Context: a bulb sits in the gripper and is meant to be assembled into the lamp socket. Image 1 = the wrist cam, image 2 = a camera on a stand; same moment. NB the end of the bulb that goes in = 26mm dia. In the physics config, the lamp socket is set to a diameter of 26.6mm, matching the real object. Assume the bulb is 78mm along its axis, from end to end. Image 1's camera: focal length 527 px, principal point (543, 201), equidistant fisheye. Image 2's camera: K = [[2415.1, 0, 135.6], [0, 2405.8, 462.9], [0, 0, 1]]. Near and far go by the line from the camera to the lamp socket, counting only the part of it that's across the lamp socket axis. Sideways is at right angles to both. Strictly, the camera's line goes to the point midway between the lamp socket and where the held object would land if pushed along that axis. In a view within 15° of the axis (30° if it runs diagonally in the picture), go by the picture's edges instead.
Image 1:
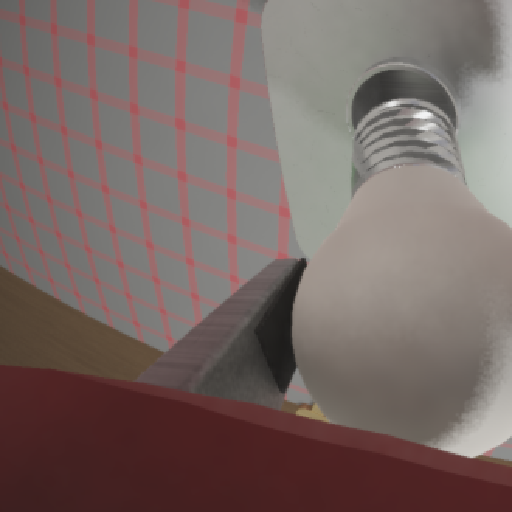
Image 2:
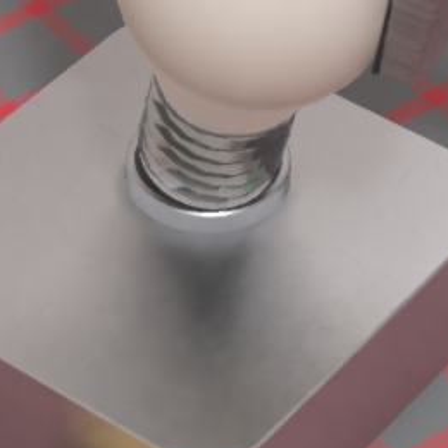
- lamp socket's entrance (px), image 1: (400, 119)
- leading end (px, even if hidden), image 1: (404, 140)
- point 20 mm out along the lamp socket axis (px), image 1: (378, 158)
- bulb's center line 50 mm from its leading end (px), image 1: (423, 307)
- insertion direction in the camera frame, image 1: [0.02, -0.56, 0.83]
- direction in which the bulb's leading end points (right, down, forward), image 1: [-0.25, -0.67, 0.69]
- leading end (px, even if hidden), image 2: (208, 149)
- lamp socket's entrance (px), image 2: (208, 158)
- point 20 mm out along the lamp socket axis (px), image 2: (210, 70)
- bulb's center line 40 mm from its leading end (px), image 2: (245, 20)
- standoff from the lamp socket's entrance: 5 mm
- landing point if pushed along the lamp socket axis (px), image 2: (207, 172)
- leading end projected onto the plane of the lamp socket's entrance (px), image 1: (409, 130)
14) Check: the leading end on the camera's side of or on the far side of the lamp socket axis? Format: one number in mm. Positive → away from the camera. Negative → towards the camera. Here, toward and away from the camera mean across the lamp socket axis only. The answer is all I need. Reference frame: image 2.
-4
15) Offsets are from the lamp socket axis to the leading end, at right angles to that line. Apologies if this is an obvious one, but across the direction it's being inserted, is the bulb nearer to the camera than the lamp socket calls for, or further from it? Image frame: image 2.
nearer
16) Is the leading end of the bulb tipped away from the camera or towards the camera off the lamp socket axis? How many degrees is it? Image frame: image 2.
away, 17°
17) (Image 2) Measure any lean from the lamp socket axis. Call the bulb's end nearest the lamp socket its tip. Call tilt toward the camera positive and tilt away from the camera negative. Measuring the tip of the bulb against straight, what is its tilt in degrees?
-17°
